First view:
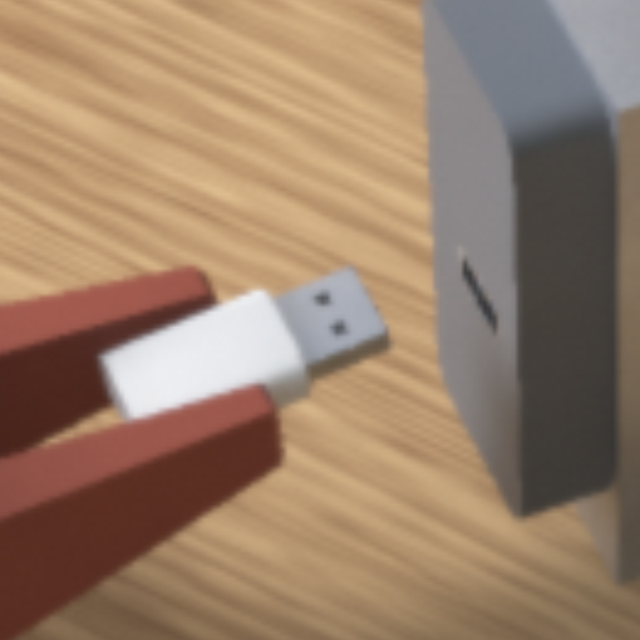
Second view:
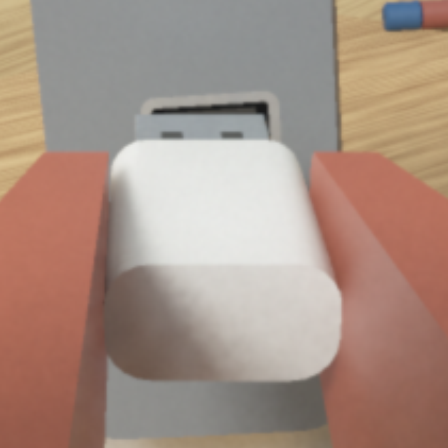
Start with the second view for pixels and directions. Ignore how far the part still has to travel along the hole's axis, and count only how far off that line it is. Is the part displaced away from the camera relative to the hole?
No
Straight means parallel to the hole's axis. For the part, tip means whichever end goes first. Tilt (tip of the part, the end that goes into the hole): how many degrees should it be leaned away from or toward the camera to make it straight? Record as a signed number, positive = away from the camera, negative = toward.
4.4°
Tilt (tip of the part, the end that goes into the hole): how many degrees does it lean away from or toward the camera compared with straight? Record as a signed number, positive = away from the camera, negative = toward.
-4.4°
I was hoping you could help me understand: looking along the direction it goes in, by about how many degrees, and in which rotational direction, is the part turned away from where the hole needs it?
4.7° clockwise
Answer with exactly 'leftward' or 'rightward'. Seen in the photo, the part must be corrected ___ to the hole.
rightward
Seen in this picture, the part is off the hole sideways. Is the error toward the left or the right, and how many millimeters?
Toward the left, 1 mm
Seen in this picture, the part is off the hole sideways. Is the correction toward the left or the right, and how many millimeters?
Toward the right, 1 mm
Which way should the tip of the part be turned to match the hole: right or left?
Right
